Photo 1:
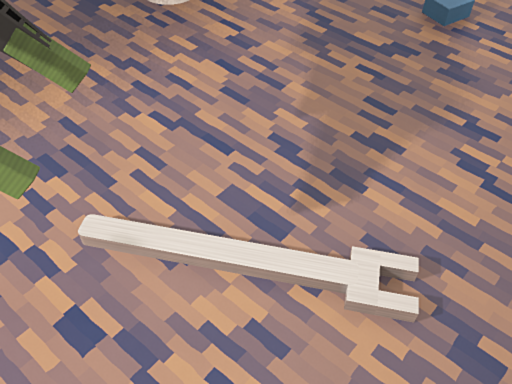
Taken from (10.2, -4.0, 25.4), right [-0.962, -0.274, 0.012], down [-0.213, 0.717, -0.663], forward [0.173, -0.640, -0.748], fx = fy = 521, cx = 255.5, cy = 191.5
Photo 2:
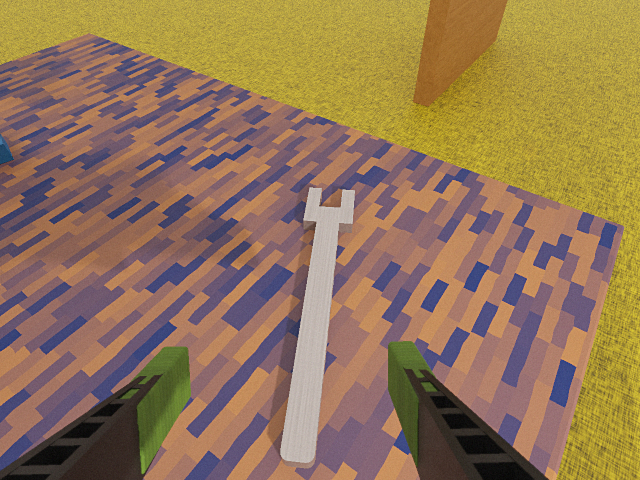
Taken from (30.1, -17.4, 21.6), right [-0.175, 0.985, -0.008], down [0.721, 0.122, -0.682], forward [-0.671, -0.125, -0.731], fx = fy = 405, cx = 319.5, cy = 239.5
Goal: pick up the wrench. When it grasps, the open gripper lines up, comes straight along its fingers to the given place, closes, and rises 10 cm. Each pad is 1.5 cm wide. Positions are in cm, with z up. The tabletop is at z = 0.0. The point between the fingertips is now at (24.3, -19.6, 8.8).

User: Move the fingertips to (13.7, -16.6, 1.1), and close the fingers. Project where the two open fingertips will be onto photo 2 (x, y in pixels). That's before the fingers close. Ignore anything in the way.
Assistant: (328, 277) and (431, 275)

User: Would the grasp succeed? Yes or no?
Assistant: No
